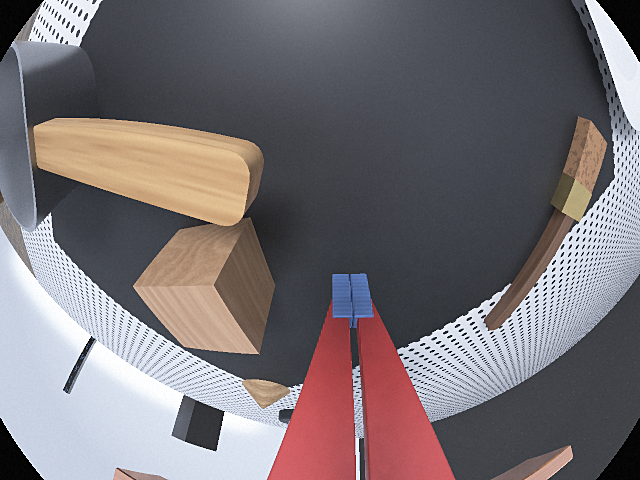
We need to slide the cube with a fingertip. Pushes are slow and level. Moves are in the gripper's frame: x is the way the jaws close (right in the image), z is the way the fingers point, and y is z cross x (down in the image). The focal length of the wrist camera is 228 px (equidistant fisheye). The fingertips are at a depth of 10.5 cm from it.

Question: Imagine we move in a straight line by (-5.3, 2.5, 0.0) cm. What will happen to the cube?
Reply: It slides, and turns clockwise by about 20° (seen from above).
